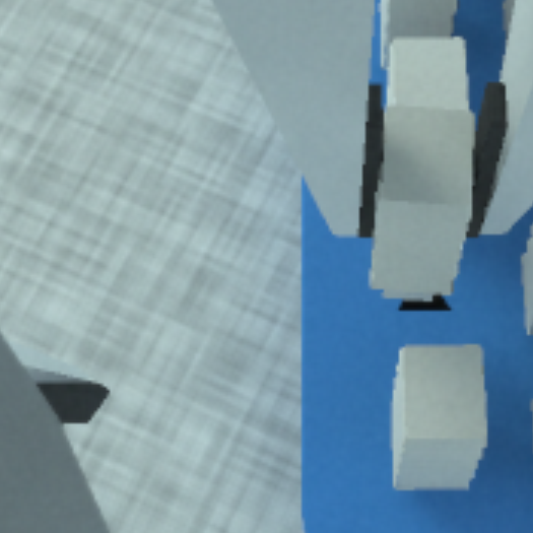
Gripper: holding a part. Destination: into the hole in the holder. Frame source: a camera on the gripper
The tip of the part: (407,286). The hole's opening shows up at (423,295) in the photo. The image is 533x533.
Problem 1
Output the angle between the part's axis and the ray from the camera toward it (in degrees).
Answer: 21
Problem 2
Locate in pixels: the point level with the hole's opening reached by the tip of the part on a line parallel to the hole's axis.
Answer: (403,314)
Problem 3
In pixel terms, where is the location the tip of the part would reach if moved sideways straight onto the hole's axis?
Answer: (429,266)
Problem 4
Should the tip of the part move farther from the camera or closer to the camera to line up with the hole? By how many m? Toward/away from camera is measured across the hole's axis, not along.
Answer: 0.0033 m farther
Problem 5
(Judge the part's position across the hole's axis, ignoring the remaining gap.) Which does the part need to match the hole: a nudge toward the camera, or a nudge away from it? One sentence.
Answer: It needs a nudge away from the camera.
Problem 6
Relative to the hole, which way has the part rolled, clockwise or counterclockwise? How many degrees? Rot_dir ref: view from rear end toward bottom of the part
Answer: 5 deg clockwise
